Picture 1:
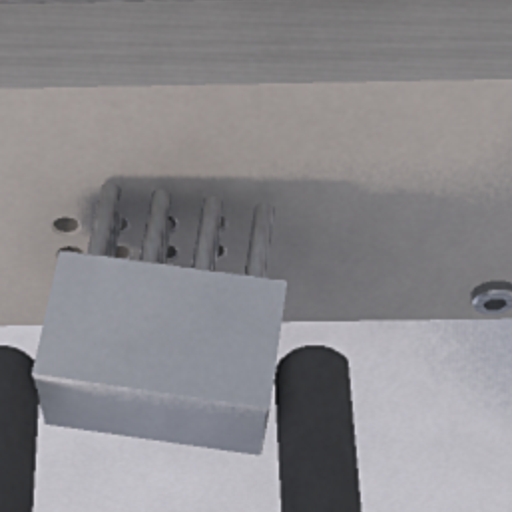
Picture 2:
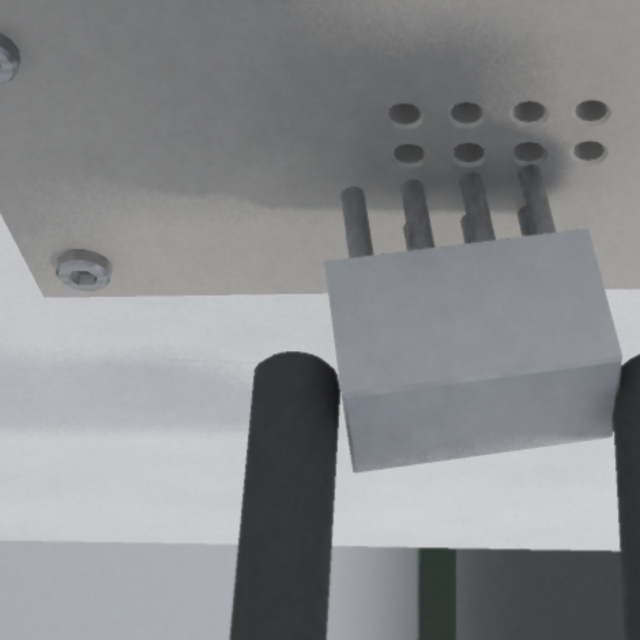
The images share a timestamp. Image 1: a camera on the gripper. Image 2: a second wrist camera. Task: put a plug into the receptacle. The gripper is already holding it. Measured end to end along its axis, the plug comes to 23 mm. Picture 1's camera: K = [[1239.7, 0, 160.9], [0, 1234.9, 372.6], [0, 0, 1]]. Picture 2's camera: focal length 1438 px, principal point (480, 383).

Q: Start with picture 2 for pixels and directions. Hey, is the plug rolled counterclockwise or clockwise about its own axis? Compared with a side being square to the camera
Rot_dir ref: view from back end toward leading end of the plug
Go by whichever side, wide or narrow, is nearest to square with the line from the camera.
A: clockwise
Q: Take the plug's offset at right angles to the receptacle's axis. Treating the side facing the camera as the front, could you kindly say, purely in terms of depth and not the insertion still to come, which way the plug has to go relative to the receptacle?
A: Toward the front
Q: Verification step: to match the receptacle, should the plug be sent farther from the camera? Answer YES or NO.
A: NO
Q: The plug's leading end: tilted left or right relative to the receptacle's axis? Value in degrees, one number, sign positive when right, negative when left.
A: -9
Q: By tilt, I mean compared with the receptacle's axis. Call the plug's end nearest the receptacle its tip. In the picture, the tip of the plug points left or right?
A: left
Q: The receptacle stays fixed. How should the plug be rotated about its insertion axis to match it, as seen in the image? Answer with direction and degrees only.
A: counterclockwise 2 degrees
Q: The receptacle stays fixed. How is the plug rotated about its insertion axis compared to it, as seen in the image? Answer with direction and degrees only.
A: clockwise 2 degrees
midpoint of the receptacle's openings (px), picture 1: (140, 240)
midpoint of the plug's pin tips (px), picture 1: (187, 212)
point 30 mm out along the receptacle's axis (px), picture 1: (137, 499)
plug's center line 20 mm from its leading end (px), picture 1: (155, 392)
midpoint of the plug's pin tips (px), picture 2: (442, 204)
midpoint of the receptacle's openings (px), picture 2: (498, 135)
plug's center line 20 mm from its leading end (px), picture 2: (478, 390)
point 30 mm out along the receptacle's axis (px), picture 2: (500, 456)
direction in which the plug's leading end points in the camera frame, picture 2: [-0.16, -0.81, 0.57]
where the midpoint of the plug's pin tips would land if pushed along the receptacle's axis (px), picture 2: (442, 187)
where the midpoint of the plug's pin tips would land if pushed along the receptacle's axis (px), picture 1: (187, 198)
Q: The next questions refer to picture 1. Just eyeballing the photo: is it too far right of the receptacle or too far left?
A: It's too far right.
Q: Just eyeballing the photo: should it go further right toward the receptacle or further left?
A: It should go further left.
